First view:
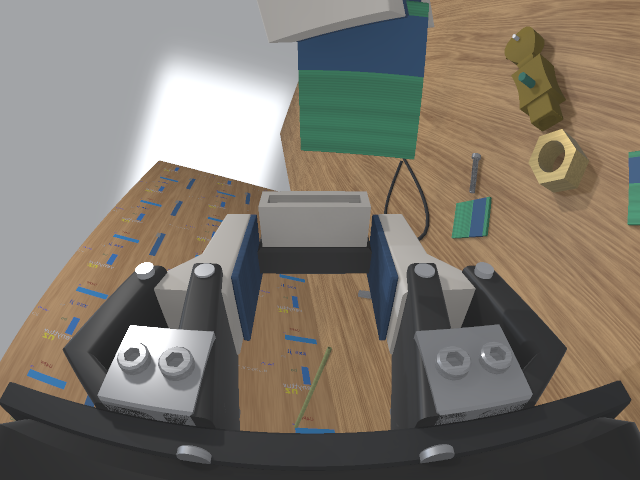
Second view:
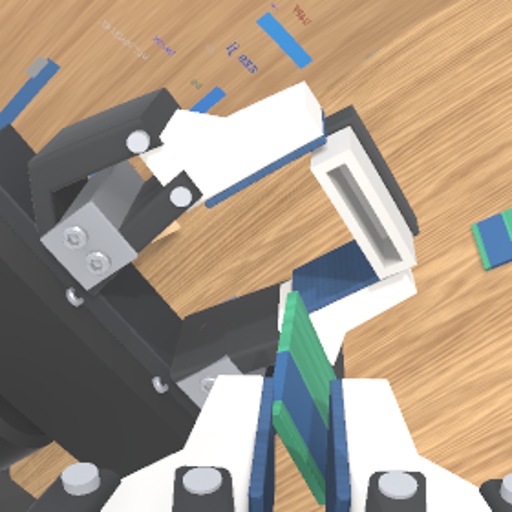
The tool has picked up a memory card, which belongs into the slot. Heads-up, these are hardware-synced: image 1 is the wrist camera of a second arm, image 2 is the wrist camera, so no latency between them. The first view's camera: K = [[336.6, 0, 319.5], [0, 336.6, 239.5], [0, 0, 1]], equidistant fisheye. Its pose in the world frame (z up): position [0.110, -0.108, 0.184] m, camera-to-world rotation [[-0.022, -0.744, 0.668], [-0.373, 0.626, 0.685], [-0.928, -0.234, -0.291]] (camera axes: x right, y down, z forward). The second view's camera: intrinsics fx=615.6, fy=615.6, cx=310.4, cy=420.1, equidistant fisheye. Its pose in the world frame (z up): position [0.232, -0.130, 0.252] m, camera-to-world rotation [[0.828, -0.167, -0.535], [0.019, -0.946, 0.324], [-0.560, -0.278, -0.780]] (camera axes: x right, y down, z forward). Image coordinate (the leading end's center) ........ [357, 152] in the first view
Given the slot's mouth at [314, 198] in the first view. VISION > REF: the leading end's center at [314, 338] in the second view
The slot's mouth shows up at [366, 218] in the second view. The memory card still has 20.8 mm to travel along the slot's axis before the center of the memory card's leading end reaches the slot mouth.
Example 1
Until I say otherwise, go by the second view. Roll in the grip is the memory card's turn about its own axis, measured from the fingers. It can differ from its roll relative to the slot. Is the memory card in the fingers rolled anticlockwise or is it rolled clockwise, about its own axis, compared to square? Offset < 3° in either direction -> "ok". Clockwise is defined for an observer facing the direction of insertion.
anticlockwise
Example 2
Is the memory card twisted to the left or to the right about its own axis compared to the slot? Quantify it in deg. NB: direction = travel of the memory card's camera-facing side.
11° right
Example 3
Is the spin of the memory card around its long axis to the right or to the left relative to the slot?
right
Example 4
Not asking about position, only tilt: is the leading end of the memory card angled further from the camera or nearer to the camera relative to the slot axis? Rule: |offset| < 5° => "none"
none
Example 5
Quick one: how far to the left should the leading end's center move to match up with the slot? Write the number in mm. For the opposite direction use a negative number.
-10.1
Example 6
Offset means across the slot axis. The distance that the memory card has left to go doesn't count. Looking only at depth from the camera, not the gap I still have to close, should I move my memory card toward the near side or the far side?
Toward the near side.
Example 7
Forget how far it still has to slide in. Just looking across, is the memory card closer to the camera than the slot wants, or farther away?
farther away
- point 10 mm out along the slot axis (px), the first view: [314, 166]
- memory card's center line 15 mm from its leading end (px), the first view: [360, 83]
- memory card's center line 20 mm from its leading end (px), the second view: [306, 410]
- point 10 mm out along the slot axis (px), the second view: [367, 242]
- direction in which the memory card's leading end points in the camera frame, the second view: [0.07, -0.73, 0.68]
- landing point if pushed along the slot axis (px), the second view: [318, 279]
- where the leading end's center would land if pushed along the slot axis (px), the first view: [351, 233]
